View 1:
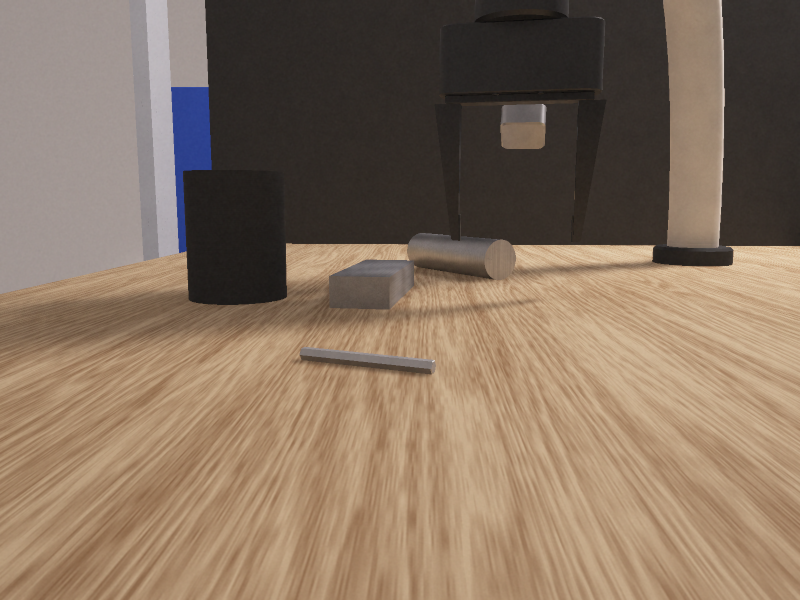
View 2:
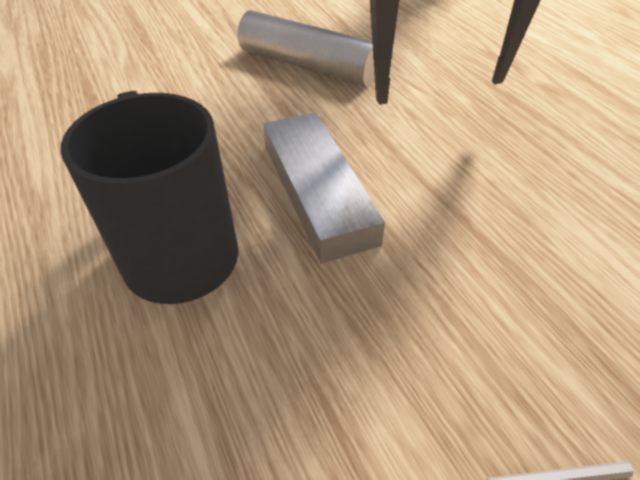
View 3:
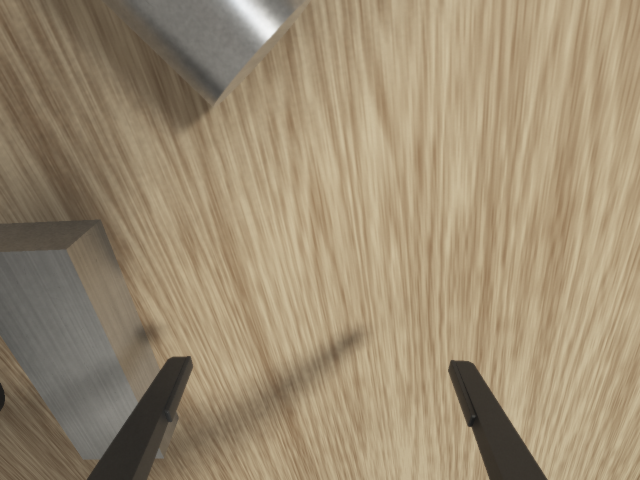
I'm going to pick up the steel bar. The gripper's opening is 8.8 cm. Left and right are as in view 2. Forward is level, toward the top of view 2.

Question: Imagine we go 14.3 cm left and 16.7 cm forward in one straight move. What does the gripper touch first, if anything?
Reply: Nothing
